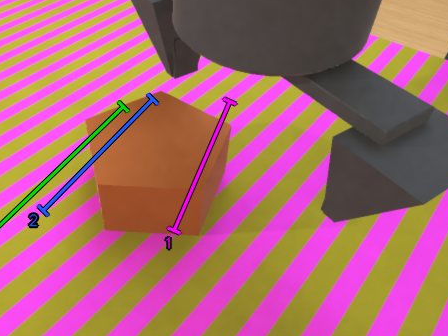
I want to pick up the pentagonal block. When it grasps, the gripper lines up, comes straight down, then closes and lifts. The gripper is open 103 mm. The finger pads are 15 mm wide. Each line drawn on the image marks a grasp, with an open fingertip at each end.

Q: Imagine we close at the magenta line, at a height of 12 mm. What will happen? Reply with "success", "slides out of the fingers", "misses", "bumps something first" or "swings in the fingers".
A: success
